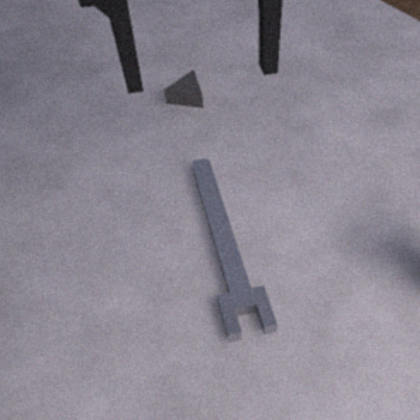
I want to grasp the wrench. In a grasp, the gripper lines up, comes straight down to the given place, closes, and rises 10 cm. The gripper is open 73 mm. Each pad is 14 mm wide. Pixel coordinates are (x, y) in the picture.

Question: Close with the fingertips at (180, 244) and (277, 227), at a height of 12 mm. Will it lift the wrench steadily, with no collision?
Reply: No.
